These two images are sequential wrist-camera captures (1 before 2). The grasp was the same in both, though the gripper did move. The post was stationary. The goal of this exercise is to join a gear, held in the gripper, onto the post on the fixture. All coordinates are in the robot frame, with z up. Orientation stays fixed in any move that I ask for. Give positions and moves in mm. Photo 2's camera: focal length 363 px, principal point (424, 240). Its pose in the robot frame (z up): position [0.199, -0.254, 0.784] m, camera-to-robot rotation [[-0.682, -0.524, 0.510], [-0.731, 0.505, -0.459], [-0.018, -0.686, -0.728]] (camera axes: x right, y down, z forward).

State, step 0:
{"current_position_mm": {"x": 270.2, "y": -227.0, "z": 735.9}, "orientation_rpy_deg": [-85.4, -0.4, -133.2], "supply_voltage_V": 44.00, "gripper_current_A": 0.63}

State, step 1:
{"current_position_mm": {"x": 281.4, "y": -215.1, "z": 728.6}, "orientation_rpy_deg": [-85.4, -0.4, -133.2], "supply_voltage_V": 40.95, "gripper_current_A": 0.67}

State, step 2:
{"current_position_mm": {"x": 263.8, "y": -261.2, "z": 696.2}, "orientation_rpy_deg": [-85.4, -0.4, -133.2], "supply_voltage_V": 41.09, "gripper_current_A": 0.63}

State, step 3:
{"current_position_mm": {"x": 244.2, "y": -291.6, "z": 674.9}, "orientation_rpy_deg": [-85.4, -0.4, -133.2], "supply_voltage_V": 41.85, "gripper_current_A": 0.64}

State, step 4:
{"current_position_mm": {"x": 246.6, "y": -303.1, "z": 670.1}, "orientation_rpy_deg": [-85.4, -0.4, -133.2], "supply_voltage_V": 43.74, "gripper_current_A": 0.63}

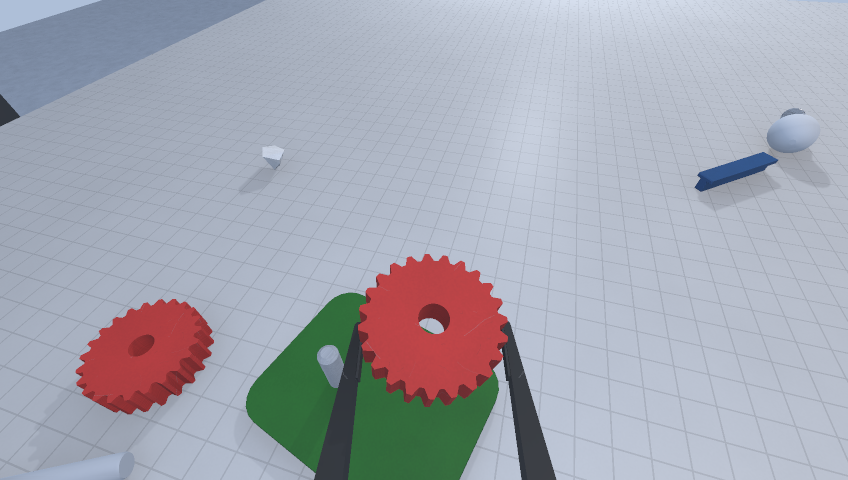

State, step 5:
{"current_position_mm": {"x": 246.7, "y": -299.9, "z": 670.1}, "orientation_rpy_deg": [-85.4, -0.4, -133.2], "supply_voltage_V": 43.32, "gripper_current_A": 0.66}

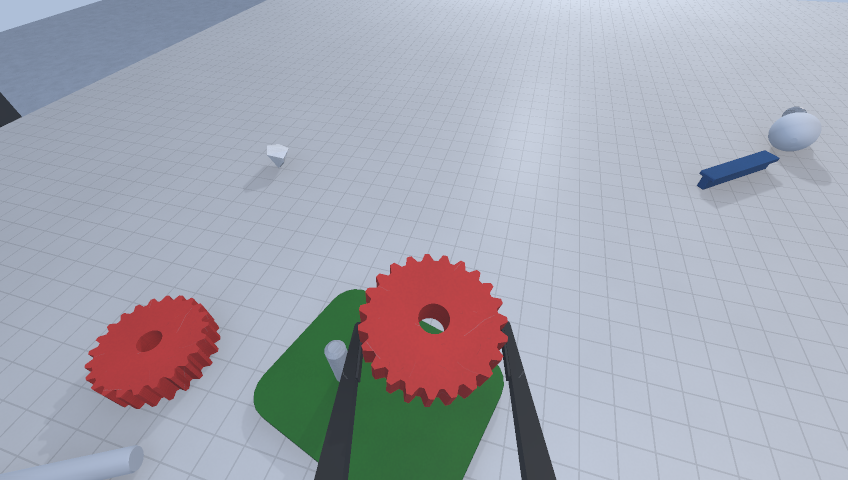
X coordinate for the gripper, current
246.7
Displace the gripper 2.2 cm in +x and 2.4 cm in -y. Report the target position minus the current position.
{"x": 22.0, "y": -24.0, "z": 0.0}
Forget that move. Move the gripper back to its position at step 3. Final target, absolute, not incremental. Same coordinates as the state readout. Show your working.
Now at {"x": 246.7, "y": -299.9, "z": 670.1}
Move by {"x": -2.5, "y": 8.3, "z": 4.8}
x: 246.7 - 2.5 = 244.2
y: -299.9 + 8.3 = -291.6
z: 670.1 + 4.8 = 674.9
=> {"x": 244.2, "y": -291.6, "z": 674.9}
